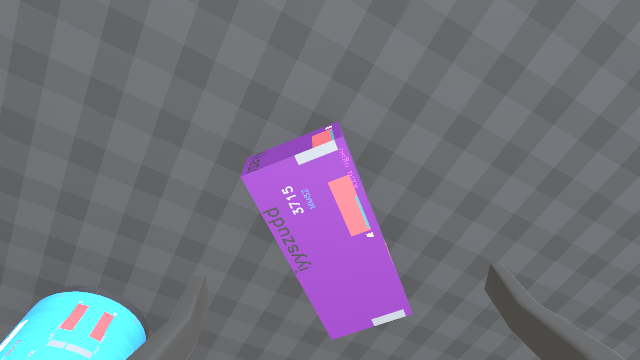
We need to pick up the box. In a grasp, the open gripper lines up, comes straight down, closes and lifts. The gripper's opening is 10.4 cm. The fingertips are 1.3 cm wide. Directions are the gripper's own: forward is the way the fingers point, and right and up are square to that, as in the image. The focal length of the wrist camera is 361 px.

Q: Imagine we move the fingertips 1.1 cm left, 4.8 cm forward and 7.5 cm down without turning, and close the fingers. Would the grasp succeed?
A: No
